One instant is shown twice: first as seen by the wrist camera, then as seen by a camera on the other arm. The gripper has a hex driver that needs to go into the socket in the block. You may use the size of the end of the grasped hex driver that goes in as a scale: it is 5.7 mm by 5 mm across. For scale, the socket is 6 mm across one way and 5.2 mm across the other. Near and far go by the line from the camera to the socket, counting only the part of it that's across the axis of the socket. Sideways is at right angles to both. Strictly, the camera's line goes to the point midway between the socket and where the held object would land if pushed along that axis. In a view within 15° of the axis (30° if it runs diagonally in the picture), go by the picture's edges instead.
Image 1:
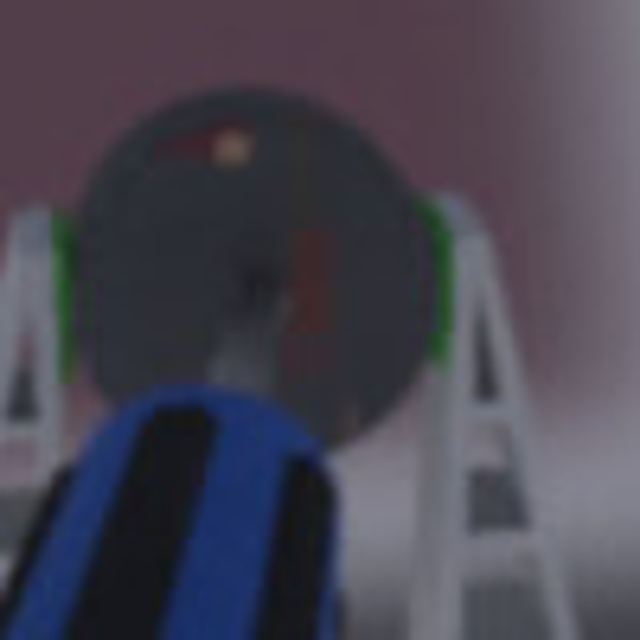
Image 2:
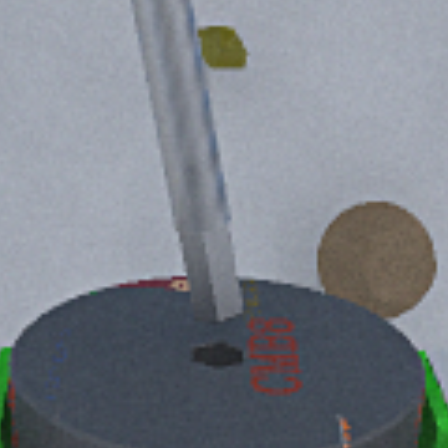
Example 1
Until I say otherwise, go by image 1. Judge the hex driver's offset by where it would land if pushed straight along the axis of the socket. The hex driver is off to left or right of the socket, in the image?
Right
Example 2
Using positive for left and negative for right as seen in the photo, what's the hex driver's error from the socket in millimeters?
-1.3 mm
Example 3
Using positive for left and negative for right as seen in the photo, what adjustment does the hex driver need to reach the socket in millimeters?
+1.3 mm
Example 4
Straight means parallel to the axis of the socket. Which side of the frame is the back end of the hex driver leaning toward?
Left
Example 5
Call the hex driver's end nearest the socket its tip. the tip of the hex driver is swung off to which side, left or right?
right
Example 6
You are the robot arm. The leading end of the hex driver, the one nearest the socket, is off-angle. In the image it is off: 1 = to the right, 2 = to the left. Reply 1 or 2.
1
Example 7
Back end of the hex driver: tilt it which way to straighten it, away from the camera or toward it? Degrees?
Away from the camera, 5°
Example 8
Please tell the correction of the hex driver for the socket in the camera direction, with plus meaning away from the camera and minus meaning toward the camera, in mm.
+3.1 mm
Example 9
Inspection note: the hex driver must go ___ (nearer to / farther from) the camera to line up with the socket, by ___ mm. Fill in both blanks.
Farther from, 3.1 mm
